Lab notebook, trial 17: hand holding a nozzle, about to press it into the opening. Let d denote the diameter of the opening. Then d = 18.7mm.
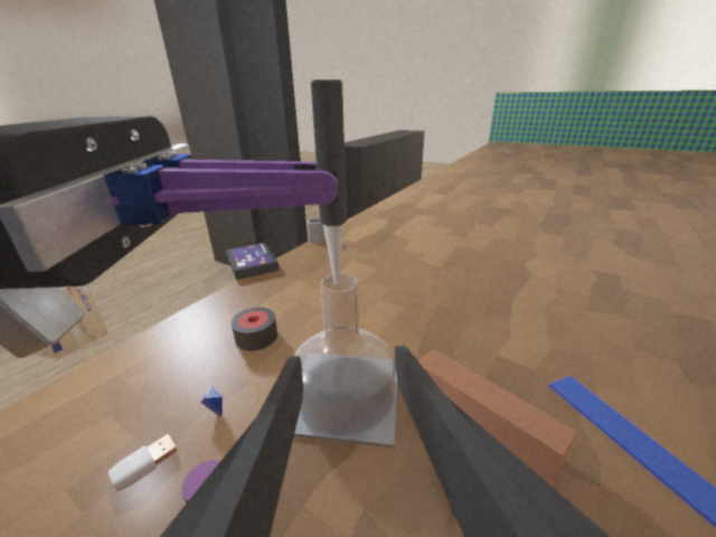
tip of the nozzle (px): (336, 283)
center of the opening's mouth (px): (339, 282)
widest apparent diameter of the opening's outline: 32 px
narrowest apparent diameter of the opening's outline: 16 px
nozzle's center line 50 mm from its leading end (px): (332, 197)
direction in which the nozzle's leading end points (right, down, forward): [0.01, 0.89, 0.46]
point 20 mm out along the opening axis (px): (337, 250)

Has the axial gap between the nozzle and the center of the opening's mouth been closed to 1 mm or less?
yes
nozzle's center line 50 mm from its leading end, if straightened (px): (332, 197)
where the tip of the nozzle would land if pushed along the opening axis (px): (336, 283)
